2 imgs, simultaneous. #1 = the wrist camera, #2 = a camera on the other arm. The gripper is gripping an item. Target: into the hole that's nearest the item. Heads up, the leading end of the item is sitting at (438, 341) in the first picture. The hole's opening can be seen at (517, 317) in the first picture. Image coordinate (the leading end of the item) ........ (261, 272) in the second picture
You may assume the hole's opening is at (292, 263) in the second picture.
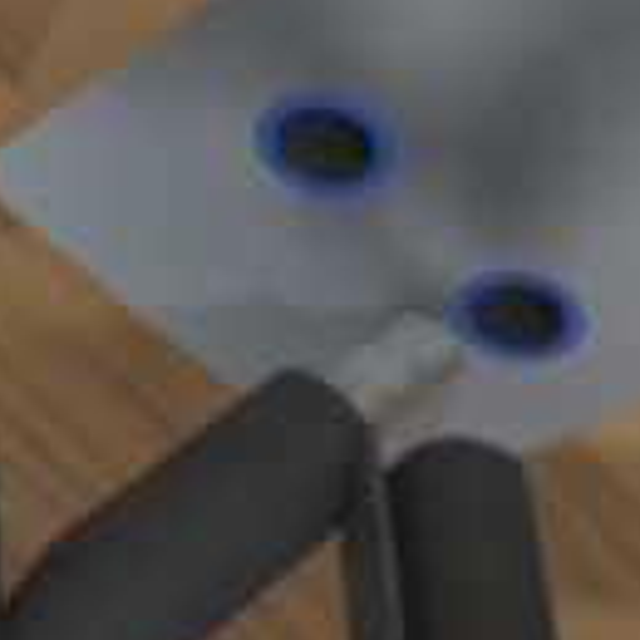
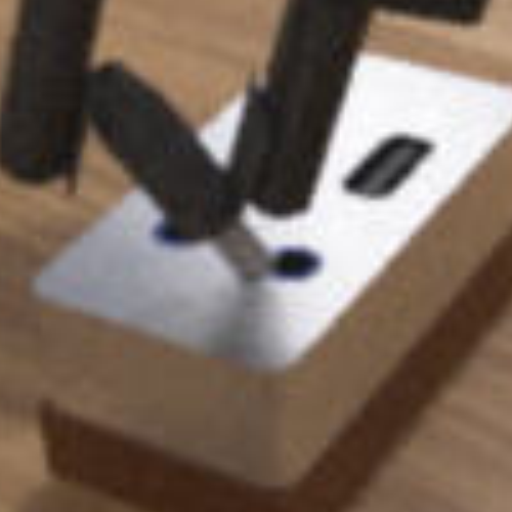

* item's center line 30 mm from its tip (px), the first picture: (90, 620)
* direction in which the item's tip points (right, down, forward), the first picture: [0.74, -0.43, 0.52]
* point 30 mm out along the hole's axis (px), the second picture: (282, 63)
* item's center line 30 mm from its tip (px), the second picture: (126, 111)
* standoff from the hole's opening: 1.1 mm
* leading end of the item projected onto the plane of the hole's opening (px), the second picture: (261, 279)
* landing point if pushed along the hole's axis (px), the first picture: (441, 328)
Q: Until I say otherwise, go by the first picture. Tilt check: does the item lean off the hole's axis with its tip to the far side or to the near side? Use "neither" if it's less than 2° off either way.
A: far side
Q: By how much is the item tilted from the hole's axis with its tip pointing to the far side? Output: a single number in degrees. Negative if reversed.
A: 3.0
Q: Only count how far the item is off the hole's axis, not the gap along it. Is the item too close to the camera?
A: No.
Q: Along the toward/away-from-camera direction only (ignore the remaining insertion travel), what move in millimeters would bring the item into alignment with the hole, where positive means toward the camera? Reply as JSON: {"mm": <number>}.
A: {"mm": 2.4}
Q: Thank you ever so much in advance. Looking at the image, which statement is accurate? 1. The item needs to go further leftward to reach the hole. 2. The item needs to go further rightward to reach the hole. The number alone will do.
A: 2
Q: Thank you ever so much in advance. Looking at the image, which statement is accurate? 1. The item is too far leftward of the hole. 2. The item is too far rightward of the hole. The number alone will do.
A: 1
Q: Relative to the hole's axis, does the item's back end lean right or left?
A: left
